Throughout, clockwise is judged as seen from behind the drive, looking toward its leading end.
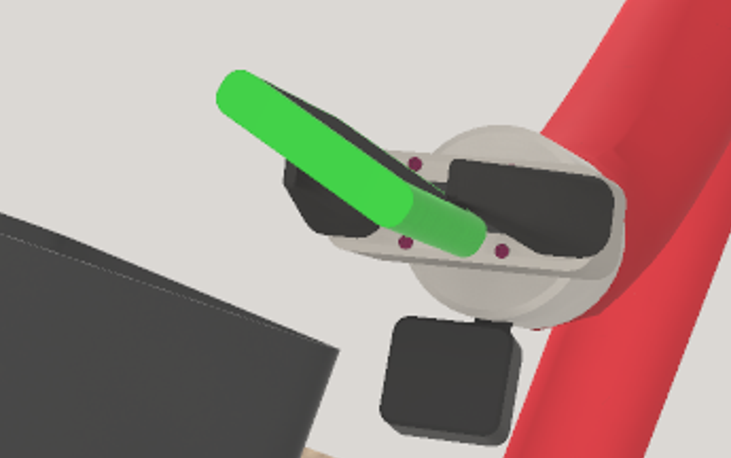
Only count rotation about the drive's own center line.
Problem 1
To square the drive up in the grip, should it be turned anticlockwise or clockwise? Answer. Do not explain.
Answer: clockwise
